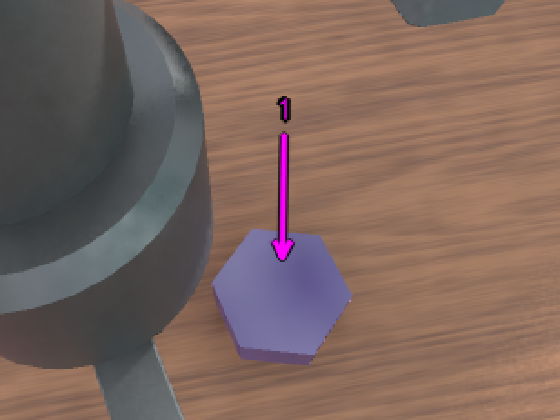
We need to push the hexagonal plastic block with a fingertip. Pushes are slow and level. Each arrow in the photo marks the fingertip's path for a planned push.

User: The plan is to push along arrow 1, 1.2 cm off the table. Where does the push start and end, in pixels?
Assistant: From (284, 135) to (282, 256)

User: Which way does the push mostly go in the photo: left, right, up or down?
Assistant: down

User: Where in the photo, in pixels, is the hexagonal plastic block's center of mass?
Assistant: (280, 297)

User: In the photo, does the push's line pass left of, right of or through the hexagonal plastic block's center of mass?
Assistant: Through it

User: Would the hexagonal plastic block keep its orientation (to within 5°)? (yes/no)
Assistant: yes
